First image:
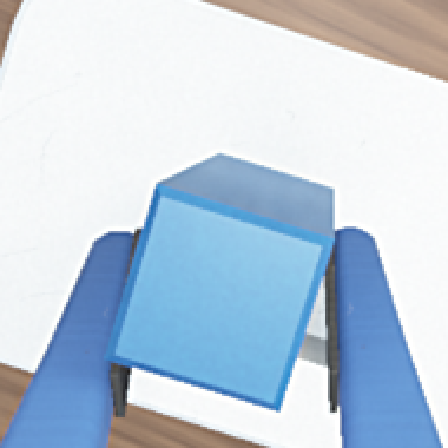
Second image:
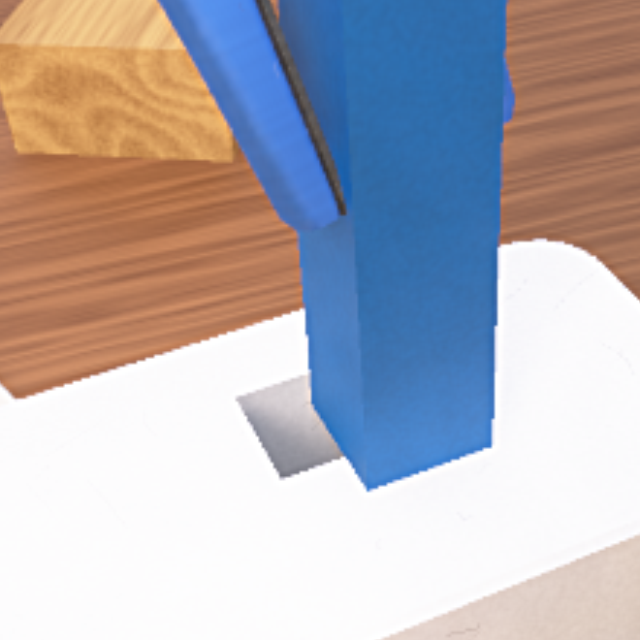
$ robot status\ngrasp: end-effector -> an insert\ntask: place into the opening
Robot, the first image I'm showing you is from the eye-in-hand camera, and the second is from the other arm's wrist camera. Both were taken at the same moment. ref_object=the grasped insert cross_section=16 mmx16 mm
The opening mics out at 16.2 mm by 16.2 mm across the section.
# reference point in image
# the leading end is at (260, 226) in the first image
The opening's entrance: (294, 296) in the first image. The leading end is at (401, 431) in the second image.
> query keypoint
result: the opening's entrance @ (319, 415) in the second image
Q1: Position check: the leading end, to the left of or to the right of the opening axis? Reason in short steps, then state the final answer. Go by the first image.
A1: Leading end at (260, 226), opening at (294, 296)
Gap along the axis ≈ 0.5 mm
Pushed straight in, it lands at (260, 226)
Its miss has a component of 34.0 px to the left
Scale that way ≈ 7.42 px/mm
Offset = 34.0 / 7.42 = 4.6 mm
So: left
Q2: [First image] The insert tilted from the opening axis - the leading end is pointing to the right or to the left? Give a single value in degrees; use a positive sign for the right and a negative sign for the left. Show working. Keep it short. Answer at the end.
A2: Leading end at (260, 226)
50 mm back along its center line: (231, 276)
If it were straight, that would be at (242, 291)
The difference has a component of 10.6 px to the left
At about 10.34 px/mm, that's 10.6 / 10.34 = 1.0 mm
Its back end leans asin(1.0 / 50) = 1° that way, so its leading end points to the right
So: 1
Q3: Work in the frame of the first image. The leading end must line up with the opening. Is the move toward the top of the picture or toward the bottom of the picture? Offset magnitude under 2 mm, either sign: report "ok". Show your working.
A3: Leading end at (260, 226), opening at (294, 296)
Gap along the axis ≈ 0.5 mm
Pushed straight in, it lands at (260, 226)
Its miss has a component of 70.4 px toward the top of the picture
Scale that way ≈ 7.34 px/mm
Offset = 70.4 / 7.34 = 9.6 mm
So: down
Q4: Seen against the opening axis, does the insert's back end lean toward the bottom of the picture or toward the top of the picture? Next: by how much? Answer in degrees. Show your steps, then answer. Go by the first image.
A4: Leading end at (260, 226)
50 mm back along its center line: (231, 276)
If it were straight, that would be at (242, 291)
The difference has a component of 15.0 px toward the top of the picture
At about 10.19 px/mm, that's 15.0 / 10.19 = 1.5 mm
Its back end leans asin(1.5 / 50) = 2° that way, so its leading end points toward the bottom of the picture
So: 2° up
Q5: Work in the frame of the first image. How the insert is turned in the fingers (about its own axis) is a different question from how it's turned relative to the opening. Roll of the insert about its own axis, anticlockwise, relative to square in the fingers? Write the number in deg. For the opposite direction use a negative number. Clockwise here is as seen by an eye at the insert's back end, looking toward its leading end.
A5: -18
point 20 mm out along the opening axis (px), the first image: (293, 326)
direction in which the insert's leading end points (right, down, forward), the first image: [0.02, -0.14, 0.99]
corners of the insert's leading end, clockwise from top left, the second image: (321, 413), (428, 377), (482, 449), (371, 489)
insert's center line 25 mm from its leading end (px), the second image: (396, 261)
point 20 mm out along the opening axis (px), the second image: (303, 283)
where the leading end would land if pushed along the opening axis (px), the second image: (401, 434)
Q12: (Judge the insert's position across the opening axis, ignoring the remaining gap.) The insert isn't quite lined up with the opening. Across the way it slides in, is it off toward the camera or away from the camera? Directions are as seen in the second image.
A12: toward
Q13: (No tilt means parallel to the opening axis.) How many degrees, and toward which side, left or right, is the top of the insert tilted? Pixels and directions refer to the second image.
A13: 2 degrees, right
